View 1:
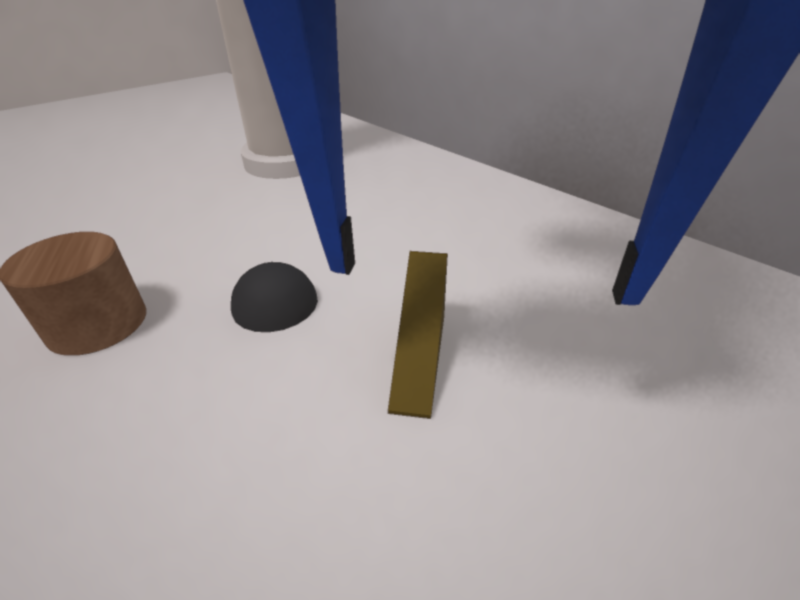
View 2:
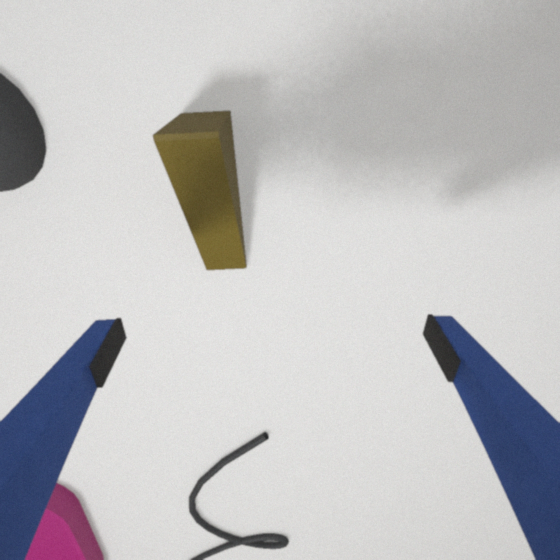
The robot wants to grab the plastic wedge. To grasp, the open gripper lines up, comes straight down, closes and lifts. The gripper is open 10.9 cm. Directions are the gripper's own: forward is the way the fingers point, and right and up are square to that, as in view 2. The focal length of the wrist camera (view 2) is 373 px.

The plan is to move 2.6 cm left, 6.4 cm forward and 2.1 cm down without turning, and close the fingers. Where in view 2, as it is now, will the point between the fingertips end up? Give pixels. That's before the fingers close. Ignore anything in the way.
[224, 281]

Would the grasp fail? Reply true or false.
true

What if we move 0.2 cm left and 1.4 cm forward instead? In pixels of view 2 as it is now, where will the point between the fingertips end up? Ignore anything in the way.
[271, 302]

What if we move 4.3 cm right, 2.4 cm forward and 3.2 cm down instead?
[366, 344]
